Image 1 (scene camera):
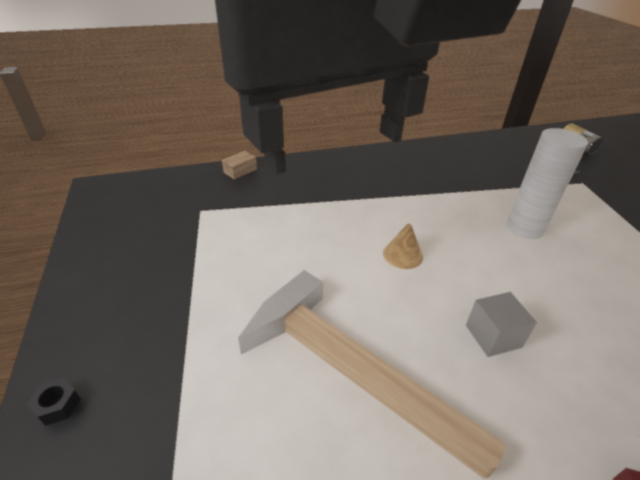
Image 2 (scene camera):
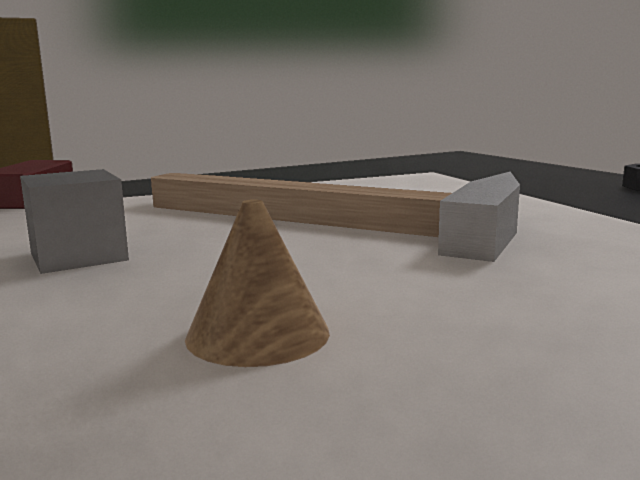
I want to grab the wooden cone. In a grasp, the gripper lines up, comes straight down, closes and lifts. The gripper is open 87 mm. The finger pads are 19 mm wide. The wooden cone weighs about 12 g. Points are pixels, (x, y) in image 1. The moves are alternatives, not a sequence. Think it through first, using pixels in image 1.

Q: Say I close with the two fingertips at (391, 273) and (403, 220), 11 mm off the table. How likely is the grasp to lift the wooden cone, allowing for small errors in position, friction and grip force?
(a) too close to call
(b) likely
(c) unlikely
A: Way in: clear.
The fingers overlap it by 28 mm from their tips.
Width at the pads: 30 mm
Once gripped, the pads press on it about 25° from head-on.
Weight: about 12 g
Center of mass: (404, 247), 6 mm horizontally from the middle of where it's gripped
The pads can hold that.
Answer: b

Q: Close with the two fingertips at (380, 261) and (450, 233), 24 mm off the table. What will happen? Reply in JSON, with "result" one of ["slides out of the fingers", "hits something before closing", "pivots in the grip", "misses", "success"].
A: Way in: clear.
The fingers overlap it by 6 mm from their tips.
They meet a corner or a slope.
That's too steep for friction to hold.
Answer: {"result": "slides out of the fingers"}

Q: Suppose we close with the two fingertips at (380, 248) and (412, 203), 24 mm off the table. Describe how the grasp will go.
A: Way in: clear.
The fingers overlap it by 7 mm from their tips.
They only catch its edge, so the first finger pushes it aside.
Answer: A finger catches its edge, and pushes it aside.

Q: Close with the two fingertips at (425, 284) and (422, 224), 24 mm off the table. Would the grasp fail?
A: Way in: clear.
The fingers overlap it by 6 mm from their tips.
They only catch its edge, so the first finger pushes it aside.
Answer: Yes

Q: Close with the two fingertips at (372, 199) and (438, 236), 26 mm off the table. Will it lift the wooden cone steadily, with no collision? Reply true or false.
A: Way in: clear.
Between the pads: nothing. They close 4 mm to the side of it.
Answer: false

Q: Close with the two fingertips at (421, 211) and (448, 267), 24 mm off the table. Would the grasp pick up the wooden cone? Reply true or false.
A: Way in: clear.
Between the pads: nothing. They close 9 mm to the side of it.
Answer: false
